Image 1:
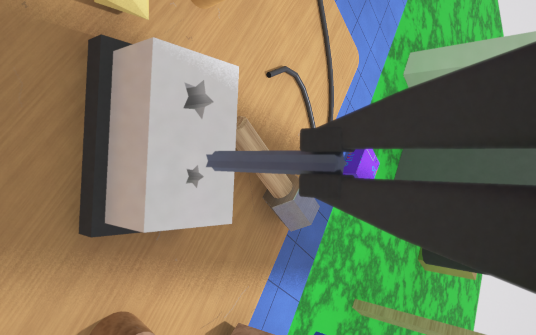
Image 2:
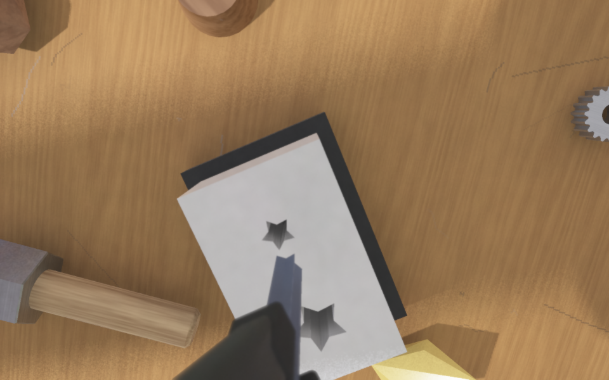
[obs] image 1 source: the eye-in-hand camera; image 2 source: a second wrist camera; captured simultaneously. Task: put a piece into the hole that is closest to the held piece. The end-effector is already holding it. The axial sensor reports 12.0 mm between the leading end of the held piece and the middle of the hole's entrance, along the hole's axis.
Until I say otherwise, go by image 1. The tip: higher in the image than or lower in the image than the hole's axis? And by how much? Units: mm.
Higher, 7.0 mm
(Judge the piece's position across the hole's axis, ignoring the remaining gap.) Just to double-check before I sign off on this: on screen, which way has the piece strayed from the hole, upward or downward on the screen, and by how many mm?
Upward, 7.0 mm
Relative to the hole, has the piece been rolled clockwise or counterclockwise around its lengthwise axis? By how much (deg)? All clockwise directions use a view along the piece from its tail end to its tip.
Counterclockwise, 2°
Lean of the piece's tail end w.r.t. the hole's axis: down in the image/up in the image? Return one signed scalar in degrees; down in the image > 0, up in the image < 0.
0
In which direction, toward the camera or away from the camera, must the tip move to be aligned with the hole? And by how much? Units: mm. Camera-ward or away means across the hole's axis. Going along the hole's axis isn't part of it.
Away, 0.8 mm
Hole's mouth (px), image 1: [194, 176]
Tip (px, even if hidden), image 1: [211, 160]
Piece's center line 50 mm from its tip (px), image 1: [311, 162]
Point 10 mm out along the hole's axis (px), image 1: [209, 177]
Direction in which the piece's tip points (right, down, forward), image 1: [-0.76, -0.02, 0.64]
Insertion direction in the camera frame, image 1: [-0.76, -0.02, 0.65]
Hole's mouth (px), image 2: [277, 233]
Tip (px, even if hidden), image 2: [287, 265]
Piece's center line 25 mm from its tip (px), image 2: [282, 303]
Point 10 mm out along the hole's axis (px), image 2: [275, 243]
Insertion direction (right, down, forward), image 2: [0.00, -0.19, 0.98]
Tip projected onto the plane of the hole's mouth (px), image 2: [288, 252]
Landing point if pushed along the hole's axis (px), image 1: [193, 160]
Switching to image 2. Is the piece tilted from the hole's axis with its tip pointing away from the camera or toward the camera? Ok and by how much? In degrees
0°
